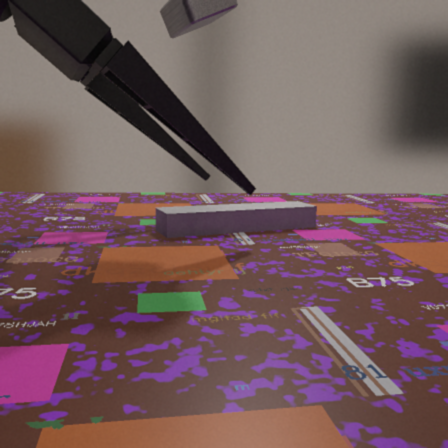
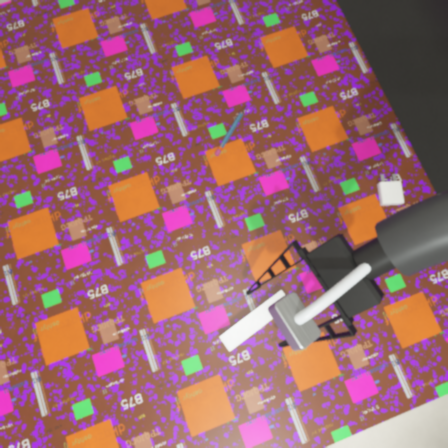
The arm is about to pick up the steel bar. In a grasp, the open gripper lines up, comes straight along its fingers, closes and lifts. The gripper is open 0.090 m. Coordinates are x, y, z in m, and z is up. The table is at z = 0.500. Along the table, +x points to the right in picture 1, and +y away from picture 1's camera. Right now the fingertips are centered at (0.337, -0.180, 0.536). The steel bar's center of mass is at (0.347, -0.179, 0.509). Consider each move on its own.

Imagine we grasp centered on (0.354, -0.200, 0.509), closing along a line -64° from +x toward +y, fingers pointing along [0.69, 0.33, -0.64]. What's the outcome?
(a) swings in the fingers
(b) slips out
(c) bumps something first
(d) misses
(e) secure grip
e

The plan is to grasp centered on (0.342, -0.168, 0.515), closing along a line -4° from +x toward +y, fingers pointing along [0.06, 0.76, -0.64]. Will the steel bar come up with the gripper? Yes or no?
No
